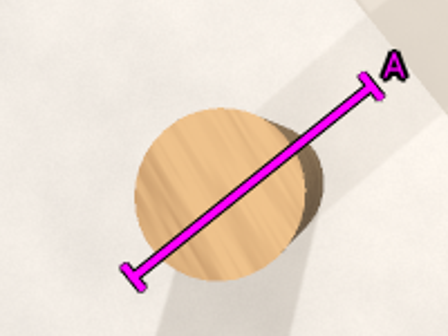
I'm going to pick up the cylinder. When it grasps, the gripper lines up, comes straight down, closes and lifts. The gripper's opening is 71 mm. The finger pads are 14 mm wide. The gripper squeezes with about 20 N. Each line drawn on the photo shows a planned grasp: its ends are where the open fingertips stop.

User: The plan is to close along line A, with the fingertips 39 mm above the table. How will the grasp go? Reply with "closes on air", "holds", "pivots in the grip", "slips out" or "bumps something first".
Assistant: holds
